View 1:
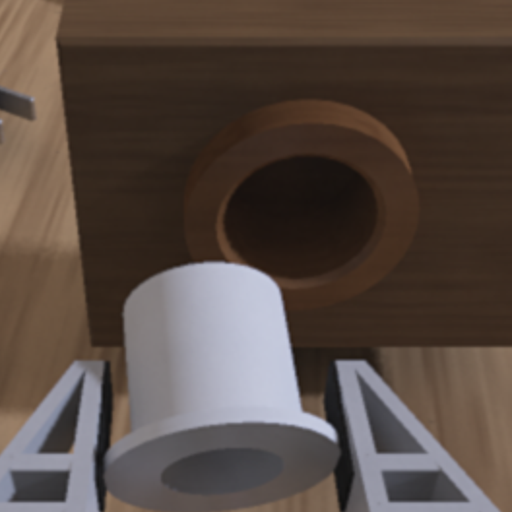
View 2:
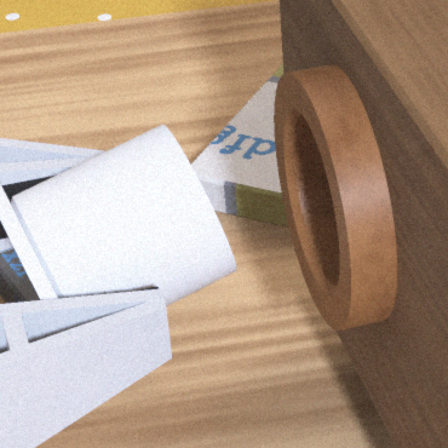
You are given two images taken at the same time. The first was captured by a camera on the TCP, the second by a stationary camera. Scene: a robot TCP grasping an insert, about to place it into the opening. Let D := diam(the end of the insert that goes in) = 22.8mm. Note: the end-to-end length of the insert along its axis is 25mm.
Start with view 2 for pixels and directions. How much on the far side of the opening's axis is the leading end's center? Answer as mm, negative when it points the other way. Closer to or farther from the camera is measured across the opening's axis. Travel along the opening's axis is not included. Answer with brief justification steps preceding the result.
View 2: leading end at [199, 197], opening at [310, 202]
View 1: leading end at [202, 309], opening at [300, 225]
Let g be the gap along the axis, d the offset away from view 2's camera, and s the offset downward in view 2
s ≈ -3.6 mm
In view 2 it looks 15.0 mm out along the axis: 0.98 g + 0.22 d = 15.0
In view 1 it looks -15.7 mm across the axis (right is positive): -0.93 d + 0.38 s = -15.7
Solving: g = 11.8 mm, d = 15.4 mm
So: 15.4
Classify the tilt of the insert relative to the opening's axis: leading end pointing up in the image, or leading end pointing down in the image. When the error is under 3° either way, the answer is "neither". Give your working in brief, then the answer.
Leading end at [199, 197]
20 mm back along its center line: [67, 262]
If it were straight, that would be at [55, 227]
The difference has a component of 37.6 px down in the image
At about 7.35 px/mm, that's 37.6 / 7.35 = 5.1 mm
Its tail end leans asin(5.1 / 20) = 15° that way, so its leading end points up in the image
So: up
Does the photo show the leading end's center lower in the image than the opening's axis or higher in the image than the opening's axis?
higher
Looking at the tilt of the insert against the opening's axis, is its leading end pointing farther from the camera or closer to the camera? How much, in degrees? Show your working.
If it were straight, the insert would be seen about 81° from end-on
It's seen about 85° from end-on
Its tail end leans 85 - 81 = 4° farther from the camera, so its leading end points closer to the camera
So: 4° closer
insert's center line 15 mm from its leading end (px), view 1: [213, 402]
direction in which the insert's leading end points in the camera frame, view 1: [-0.09, -0.86, 0.50]
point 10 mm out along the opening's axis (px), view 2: [237, 217]
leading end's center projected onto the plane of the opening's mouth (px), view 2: [281, 181]
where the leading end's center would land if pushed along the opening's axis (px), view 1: [201, 256]
